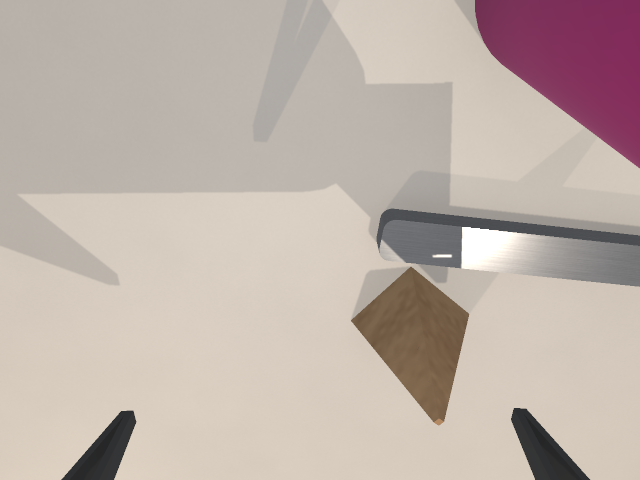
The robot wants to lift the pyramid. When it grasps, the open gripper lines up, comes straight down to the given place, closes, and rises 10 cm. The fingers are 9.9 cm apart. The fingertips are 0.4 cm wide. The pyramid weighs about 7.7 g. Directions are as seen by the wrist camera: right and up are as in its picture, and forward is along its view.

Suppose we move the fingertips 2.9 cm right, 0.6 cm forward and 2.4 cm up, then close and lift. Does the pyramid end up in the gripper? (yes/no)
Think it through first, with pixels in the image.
Open fingertips: [248, 320] and [609, 317]
Their height above the table: 2.6 cm
Way in: clear.
Between the pads: nothing. They close 0.7 cm to the side of it.
Answer: no
